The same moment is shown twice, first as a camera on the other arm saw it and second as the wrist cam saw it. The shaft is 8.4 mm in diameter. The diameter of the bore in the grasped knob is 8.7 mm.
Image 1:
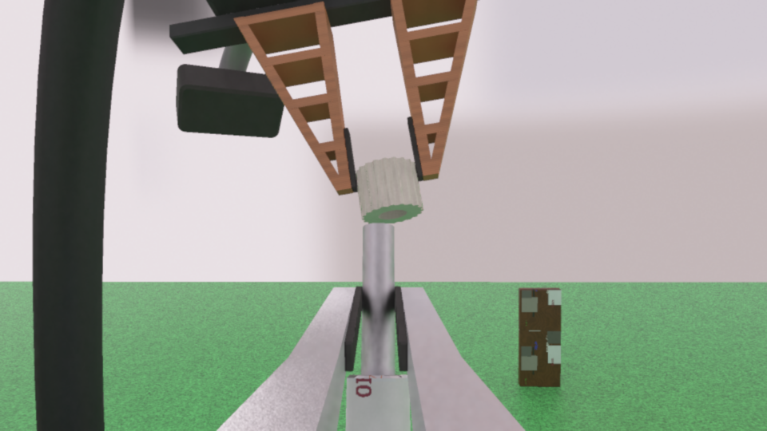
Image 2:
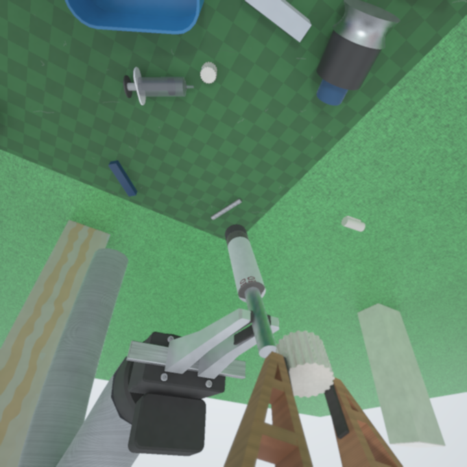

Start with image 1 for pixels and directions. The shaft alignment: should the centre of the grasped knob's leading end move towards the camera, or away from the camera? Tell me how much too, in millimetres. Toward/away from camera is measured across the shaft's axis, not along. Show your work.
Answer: Image 1: leading end at (392, 214), shaft at (378, 227)
Image 2: leading end at (299, 347), shaft at (268, 351)
Let g be the gap along the axis, d the offset away from image 1's camera, and s the offset to the right in image 1
s ≈ 4.0 mm
In image 1 it looks 3.8 mm out along the axis: 0.96 g - 0.27 d = 3.8
In image 2 it looks 12.3 mm across the axis (right is positive): 0.63 d + 0.77 s = 12.3
Solving: g = 8.1 mm, d = 14.6 mm
=> 14.6 mm towards

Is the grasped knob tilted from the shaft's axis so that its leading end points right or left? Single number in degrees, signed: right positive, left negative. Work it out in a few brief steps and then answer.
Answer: Leading end at (392, 214)
10 mm back along its center line: (387, 184)
If it were straight, that would be at (392, 183)
The difference has a component of 4.8 px left
At about 3.24 px/mm, that's 4.8 / 3.24 = 1.5 mm
Its tail end leans asin(1.5 / 10) = 9° that way, so its leading end points right
=> +9
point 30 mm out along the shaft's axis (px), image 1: (378, 126)
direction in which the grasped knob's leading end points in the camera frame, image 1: [0.15, 0.94, -0.30]
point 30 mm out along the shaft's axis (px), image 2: (288, 424)
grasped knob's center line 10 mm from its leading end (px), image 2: (304, 369)
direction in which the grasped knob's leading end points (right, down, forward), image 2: [0.00, -0.47, 0.88]
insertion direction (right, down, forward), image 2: [-0.13, -0.52, 0.84]
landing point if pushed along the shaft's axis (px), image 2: (293, 331)
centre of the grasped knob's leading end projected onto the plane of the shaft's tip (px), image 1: (392, 240)

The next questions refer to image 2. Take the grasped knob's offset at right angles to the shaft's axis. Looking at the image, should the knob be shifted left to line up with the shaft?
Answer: Yes

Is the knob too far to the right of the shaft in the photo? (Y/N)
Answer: Y

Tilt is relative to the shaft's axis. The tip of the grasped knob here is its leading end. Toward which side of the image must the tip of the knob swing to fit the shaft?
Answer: Left

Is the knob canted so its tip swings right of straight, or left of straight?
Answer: Right
